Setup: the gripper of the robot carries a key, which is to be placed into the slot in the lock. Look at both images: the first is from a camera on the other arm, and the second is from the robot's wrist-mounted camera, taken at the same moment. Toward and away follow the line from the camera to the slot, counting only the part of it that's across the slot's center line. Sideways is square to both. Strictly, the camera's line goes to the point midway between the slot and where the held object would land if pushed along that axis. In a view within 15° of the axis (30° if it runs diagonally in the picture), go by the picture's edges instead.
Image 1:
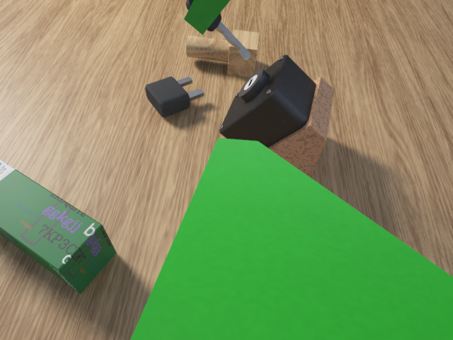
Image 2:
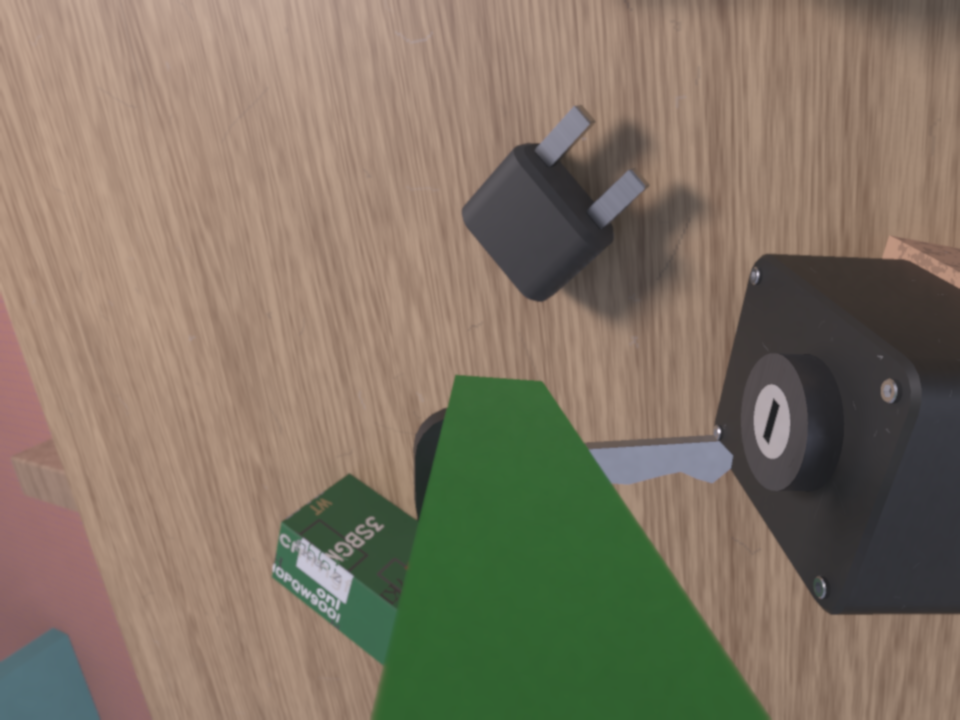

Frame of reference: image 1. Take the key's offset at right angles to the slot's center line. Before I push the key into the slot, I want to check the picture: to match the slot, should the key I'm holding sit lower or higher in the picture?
lower

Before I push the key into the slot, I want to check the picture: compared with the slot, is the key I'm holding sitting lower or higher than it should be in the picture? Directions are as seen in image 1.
higher

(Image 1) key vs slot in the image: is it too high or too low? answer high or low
high

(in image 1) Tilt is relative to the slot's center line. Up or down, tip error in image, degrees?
Down 3°

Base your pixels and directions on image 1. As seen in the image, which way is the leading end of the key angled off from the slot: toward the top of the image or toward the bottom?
bottom

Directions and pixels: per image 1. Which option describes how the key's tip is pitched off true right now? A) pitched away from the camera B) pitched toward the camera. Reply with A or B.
A

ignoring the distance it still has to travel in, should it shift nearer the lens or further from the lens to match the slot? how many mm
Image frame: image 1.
further from the lens, 7.5 mm
